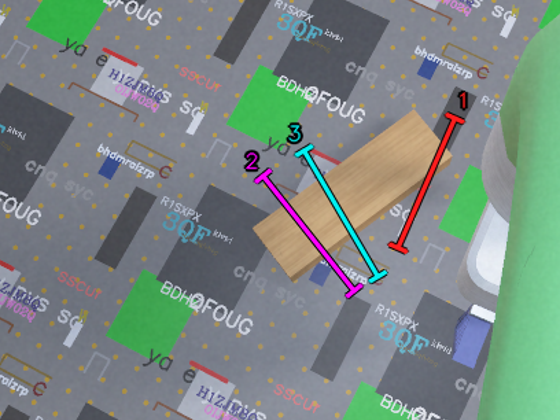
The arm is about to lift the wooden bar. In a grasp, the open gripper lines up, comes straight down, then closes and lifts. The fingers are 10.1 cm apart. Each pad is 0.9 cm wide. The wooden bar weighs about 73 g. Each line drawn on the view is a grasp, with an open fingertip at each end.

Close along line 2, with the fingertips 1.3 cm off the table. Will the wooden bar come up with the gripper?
Yes
